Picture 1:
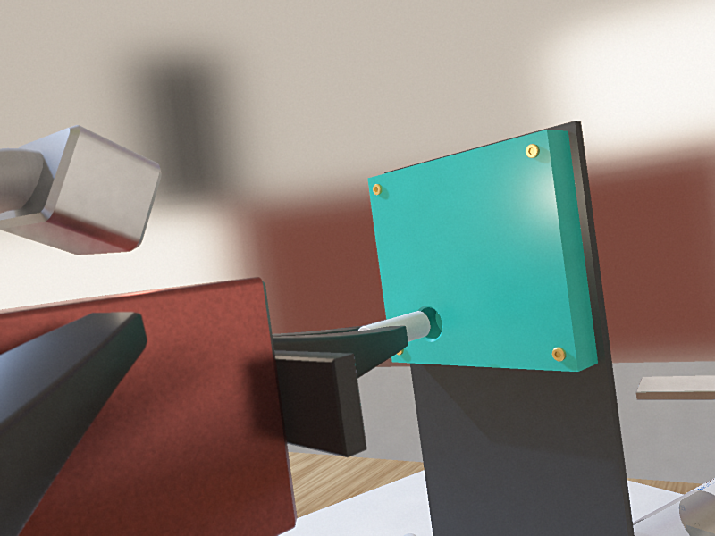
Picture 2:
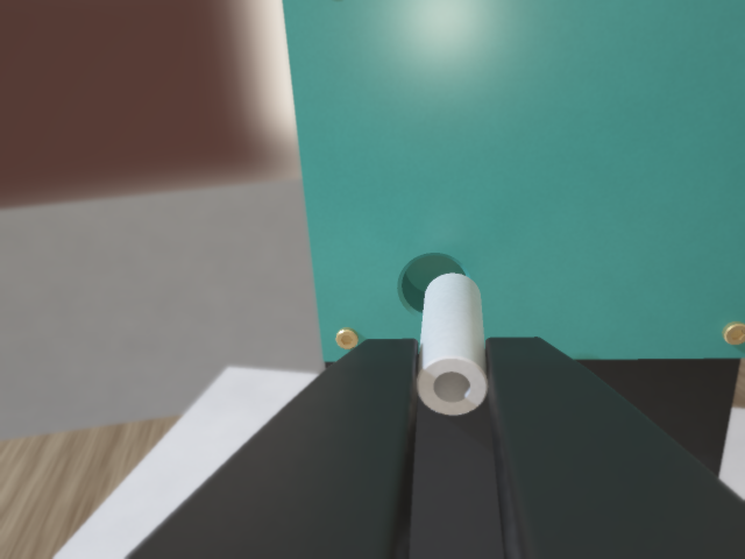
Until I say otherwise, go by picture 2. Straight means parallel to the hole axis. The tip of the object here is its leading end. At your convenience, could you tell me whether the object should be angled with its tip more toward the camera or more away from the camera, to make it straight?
Away
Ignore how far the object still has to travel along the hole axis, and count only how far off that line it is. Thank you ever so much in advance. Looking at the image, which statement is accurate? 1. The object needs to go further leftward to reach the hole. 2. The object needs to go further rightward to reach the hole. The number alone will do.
1
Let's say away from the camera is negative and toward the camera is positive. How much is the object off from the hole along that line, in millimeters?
+1.3 mm
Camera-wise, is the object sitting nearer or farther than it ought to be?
nearer
